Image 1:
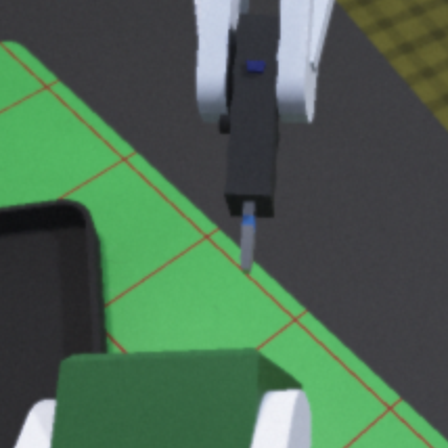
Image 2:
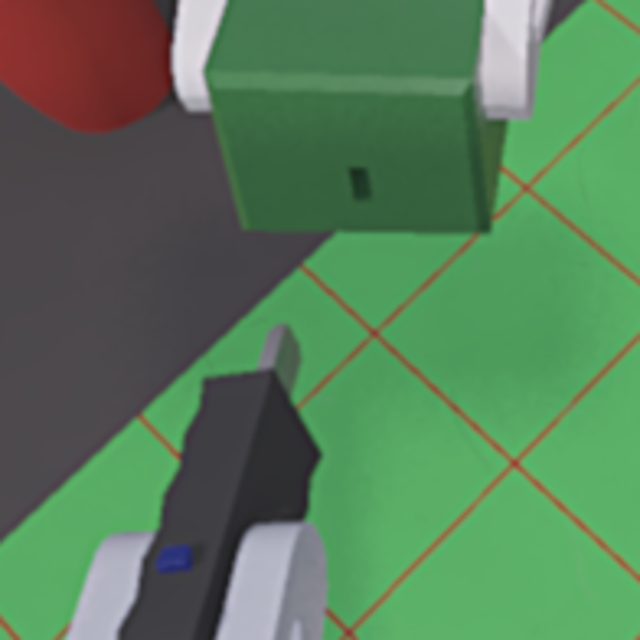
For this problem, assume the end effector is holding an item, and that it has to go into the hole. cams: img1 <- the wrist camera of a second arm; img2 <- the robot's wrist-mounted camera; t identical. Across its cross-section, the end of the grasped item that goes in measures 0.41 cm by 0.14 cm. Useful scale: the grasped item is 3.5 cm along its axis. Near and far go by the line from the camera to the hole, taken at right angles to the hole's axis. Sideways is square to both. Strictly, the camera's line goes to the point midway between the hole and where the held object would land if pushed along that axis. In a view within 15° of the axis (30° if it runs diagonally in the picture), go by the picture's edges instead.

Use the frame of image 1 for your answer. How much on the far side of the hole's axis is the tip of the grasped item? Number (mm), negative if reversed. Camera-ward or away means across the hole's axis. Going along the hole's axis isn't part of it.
+2.5
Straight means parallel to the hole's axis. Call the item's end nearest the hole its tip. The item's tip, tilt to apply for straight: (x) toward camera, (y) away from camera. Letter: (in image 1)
x
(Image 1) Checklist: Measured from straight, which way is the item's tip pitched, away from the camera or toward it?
The tip is pitched 3.4° away from the camera.
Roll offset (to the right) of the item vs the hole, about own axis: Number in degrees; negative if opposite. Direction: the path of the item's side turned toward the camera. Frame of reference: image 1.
+13.0
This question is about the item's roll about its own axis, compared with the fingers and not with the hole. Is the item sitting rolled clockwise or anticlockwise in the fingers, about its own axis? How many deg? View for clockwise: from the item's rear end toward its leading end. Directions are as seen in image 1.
7.0° anticlockwise
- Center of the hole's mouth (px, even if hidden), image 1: (193, 370)
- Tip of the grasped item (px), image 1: (245, 271)
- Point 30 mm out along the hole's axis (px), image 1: (213, 146)
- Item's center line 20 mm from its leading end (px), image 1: (255, 128)
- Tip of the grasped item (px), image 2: (288, 334)
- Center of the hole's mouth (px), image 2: (360, 185)
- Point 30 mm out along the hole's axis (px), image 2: (295, 467)
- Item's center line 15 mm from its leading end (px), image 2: (246, 476)
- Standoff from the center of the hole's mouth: 13.7 mm
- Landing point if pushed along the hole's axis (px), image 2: (318, 215)
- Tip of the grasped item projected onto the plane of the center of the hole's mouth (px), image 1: (238, 375)
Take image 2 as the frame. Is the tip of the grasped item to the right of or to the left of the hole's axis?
Left
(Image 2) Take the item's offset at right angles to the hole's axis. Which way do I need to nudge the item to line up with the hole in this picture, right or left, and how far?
Right, 2.9 mm
